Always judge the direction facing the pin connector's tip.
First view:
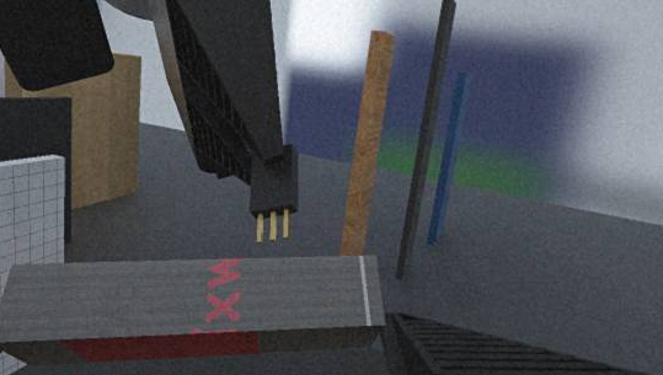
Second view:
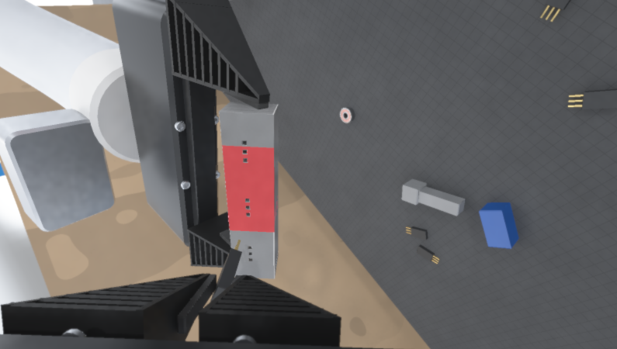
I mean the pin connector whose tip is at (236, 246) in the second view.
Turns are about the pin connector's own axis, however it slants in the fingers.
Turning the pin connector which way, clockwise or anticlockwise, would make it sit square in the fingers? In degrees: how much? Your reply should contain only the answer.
clockwise, 23°
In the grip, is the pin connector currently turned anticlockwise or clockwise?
anticlockwise
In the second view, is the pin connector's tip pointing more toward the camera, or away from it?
away
